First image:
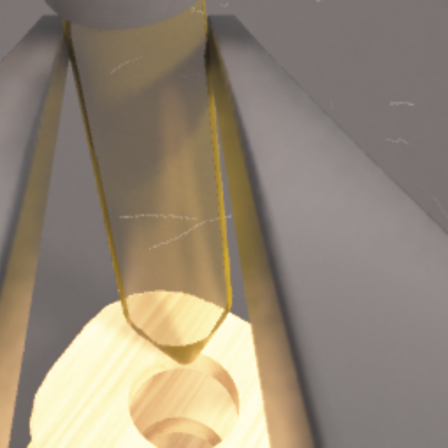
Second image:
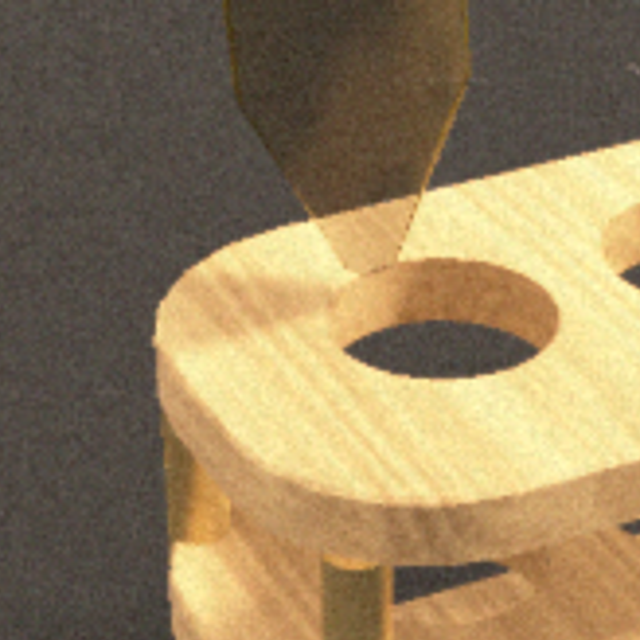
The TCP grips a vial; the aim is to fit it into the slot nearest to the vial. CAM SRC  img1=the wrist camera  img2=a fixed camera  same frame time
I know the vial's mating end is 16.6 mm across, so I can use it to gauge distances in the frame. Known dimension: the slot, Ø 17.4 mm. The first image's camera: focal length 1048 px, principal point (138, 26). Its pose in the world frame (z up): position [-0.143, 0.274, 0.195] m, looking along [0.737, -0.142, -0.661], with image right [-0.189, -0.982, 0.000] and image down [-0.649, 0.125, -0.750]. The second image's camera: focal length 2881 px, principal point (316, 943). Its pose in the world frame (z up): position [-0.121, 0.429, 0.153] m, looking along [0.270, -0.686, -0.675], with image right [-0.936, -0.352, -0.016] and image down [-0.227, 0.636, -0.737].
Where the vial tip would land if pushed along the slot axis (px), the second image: (369, 292)
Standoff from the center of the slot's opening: 0.003 m
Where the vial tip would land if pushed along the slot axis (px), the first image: (184, 363)
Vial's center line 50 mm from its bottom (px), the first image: (151, 132)

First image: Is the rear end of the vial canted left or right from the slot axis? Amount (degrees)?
Left, 7 degrees

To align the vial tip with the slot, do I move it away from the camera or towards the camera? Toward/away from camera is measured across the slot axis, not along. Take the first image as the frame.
Towards
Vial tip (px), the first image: (184, 353)
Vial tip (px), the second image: (369, 258)
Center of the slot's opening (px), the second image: (442, 317)
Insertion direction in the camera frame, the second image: [0.02, 0.74, 0.68]
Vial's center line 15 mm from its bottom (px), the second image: (351, 75)
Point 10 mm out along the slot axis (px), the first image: (185, 365)
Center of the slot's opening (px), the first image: (183, 400)
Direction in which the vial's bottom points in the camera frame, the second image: [0.09, 0.68, 0.73]
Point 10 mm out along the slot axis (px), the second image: (444, 192)

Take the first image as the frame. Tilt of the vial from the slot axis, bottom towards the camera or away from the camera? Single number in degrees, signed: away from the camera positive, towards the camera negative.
-1
